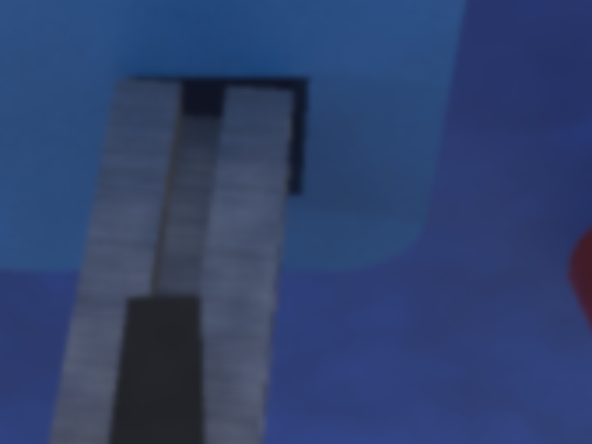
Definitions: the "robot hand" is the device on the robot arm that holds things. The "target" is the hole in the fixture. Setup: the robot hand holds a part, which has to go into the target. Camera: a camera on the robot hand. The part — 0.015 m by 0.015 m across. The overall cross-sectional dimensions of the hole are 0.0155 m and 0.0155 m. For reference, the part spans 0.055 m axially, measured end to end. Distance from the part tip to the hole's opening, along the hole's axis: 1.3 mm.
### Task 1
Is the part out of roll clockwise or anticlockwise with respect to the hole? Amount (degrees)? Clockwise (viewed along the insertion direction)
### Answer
0°
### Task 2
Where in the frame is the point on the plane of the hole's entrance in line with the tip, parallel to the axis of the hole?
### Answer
[205, 131]
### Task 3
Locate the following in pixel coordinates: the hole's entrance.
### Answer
[219, 139]
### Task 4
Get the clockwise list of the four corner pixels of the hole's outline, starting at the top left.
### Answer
[127, 77], [309, 76], [302, 195], [138, 195]
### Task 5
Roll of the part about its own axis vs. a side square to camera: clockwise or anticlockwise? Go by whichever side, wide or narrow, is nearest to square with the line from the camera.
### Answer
Anticlockwise
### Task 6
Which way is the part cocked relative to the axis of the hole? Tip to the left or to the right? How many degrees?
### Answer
Right, 6°
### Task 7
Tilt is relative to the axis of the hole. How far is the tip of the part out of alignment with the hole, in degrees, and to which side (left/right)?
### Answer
6 degrees, right
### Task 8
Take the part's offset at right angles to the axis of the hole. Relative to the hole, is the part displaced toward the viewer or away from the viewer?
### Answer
Toward the viewer
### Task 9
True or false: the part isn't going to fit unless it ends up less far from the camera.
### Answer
False
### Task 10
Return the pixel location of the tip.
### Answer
[205, 141]
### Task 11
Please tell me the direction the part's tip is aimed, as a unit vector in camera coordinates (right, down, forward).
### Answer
[0.10, -0.87, 0.49]
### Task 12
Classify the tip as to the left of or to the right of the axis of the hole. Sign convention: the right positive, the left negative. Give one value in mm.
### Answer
-1.2
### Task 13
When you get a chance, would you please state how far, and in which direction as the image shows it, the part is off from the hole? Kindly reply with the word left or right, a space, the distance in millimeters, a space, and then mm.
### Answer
left 1.2 mm
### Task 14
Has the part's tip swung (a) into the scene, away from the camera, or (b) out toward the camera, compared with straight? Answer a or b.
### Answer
b
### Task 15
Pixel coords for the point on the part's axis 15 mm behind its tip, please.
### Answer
[186, 281]
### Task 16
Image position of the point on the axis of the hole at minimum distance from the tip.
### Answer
[219, 149]
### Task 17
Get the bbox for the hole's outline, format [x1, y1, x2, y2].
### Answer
[127, 76, 309, 195]
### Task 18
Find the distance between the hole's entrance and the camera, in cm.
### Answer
12.9 cm
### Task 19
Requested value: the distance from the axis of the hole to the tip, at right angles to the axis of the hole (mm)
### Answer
1.6 mm
